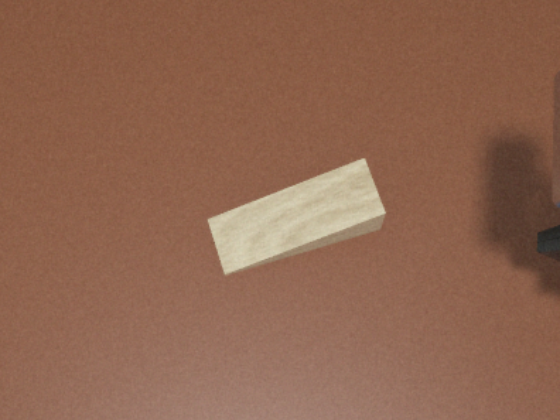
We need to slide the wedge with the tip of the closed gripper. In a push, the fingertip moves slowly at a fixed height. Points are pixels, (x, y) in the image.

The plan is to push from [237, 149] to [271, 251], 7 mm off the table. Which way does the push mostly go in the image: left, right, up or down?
down

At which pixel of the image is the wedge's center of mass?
[315, 213]

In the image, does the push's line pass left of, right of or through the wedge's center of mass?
Left of it

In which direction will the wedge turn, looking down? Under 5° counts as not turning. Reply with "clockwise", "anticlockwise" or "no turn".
anticlockwise
